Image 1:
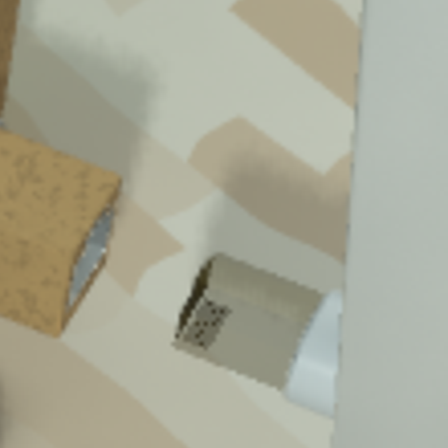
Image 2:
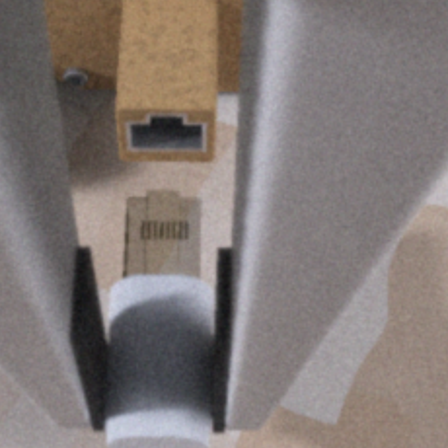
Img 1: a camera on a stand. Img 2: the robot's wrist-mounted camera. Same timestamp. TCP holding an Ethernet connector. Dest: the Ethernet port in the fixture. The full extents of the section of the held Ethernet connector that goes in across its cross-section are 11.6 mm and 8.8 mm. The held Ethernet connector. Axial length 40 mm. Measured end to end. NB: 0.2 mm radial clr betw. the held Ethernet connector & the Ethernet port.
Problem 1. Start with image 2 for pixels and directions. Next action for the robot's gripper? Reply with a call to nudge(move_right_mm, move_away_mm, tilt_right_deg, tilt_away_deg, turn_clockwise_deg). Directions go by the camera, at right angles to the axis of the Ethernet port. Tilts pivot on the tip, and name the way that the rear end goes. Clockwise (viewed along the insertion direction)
nudge(0.0, 0.0, 0, 0, 1)
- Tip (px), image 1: (194, 299)
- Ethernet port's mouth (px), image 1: (90, 258)
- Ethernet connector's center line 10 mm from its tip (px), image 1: (268, 328)
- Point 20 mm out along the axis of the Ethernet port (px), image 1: (239, 317)
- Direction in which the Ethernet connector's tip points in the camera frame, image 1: [-0.91, -0.38, 0.14]
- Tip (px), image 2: (164, 207)
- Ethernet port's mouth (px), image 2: (166, 136)
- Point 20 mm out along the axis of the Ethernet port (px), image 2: (163, 240)
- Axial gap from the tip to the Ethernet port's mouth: 13.9 mm
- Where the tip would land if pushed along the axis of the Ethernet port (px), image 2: (166, 136)
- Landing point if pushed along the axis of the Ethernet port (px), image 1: (90, 258)
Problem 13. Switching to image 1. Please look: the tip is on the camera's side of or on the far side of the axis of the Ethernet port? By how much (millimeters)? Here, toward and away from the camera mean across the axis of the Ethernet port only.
0.0 mm
